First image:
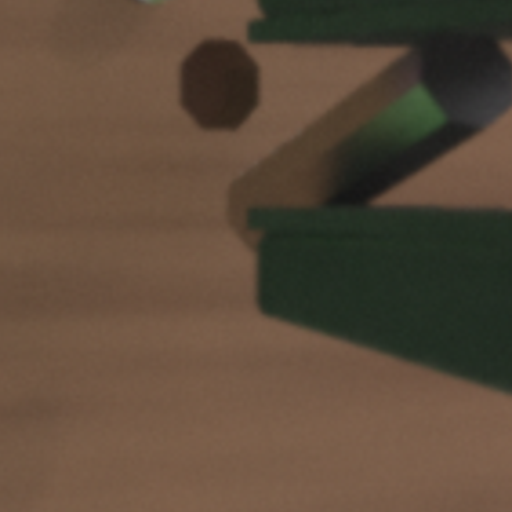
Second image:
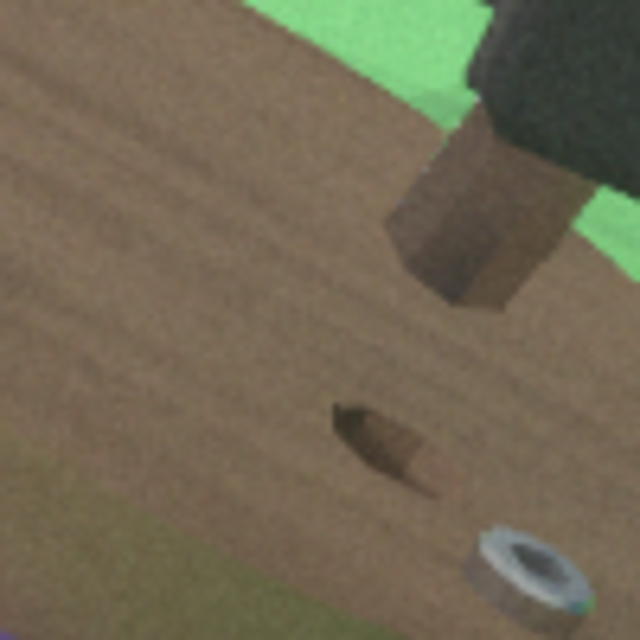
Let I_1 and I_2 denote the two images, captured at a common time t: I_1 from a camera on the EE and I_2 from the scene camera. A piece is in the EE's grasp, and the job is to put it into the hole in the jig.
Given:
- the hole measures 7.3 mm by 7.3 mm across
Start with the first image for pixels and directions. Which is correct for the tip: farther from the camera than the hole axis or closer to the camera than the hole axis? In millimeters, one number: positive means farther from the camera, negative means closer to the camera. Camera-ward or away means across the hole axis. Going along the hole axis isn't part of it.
1
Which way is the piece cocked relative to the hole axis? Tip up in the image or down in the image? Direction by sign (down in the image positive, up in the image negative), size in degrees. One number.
18
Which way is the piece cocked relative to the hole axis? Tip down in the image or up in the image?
down
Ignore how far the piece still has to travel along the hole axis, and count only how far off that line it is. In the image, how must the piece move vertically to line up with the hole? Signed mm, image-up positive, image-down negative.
+10 mm
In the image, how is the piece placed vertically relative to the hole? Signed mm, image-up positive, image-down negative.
-10 mm
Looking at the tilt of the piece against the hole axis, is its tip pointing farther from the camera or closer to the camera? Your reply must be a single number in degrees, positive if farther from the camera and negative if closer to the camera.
1
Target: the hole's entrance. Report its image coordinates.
[220, 84]
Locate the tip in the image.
[268, 211]
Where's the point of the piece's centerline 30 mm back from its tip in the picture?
[458, 80]
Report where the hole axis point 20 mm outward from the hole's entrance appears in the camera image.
[343, 76]
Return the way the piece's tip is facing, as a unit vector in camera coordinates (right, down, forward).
[-0.38, 0.29, 0.88]
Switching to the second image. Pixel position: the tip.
[452, 252]
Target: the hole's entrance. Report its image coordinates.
[398, 452]
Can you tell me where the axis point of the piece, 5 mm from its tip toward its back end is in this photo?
[507, 182]
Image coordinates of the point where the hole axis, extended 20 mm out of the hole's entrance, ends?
[628, 93]
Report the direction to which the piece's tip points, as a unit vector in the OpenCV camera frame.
[-0.44, 0.51, 0.74]
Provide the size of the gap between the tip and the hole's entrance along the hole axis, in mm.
7 mm
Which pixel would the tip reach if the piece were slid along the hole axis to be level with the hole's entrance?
[381, 364]
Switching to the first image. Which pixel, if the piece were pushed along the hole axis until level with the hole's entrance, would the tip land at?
[230, 209]
